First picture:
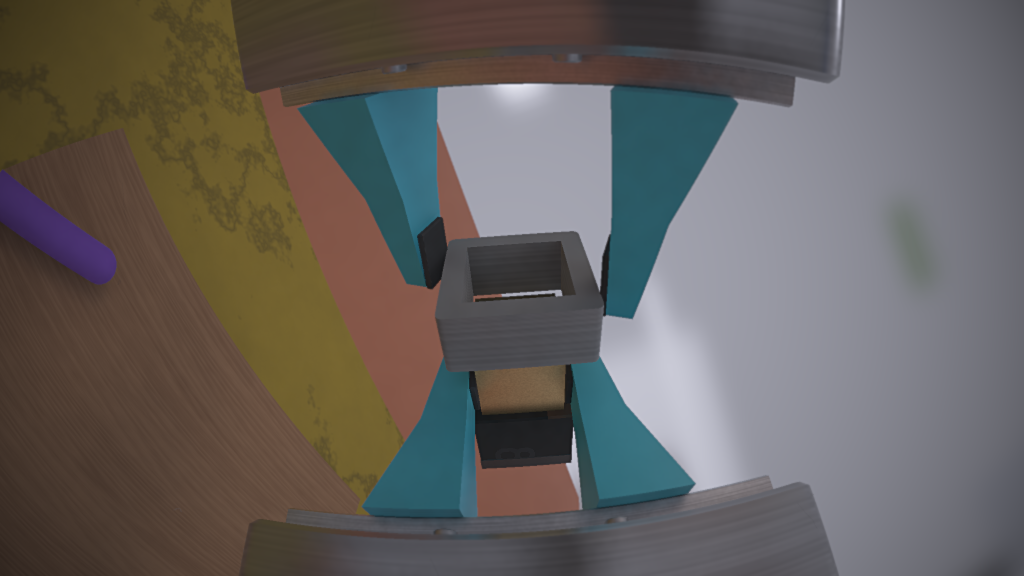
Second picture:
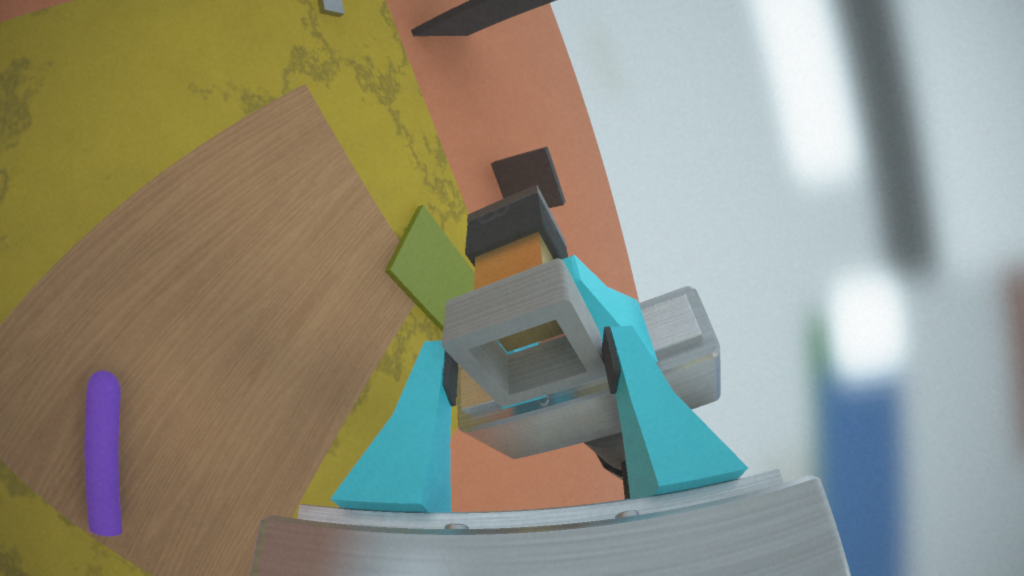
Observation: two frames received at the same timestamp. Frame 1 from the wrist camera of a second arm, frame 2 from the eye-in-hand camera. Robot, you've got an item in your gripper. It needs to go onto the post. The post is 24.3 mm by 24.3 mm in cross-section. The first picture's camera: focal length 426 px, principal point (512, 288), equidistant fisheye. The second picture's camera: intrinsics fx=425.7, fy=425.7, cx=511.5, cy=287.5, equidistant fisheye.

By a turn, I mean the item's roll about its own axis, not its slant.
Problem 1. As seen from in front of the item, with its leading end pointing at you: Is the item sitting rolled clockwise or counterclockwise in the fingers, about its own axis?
clockwise
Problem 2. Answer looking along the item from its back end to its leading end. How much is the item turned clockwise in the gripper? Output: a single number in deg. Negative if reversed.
-21.3
